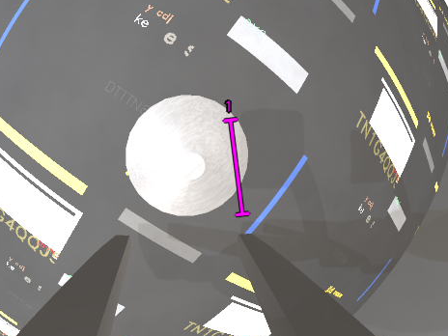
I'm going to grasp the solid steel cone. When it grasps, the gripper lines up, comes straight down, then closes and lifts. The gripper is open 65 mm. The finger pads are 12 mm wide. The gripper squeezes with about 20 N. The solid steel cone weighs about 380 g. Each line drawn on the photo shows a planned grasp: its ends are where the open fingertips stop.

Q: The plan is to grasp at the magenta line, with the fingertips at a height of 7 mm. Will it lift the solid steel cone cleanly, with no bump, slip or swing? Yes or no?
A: No
